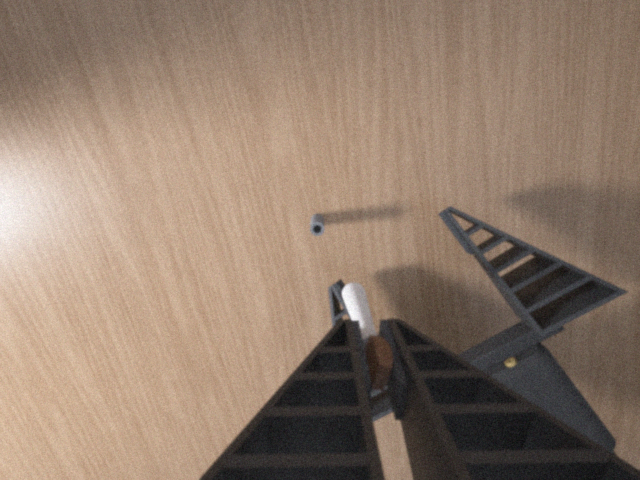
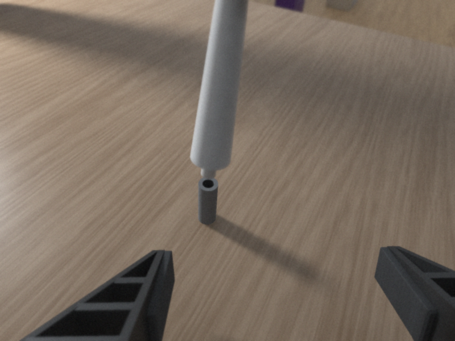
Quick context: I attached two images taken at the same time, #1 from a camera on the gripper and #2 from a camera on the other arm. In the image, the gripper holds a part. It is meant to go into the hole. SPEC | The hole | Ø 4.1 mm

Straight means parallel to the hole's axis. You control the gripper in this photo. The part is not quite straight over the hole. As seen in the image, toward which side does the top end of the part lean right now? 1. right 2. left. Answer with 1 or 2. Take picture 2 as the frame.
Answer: 1
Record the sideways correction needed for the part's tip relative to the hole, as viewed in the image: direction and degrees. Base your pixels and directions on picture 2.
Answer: Right, 4.4°
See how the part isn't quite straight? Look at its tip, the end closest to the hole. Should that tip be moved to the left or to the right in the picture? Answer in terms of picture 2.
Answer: Right
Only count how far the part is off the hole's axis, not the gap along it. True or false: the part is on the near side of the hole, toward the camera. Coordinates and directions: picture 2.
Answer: True
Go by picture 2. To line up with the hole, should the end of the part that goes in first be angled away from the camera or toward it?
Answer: away
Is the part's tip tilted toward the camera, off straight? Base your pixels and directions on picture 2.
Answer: Yes.
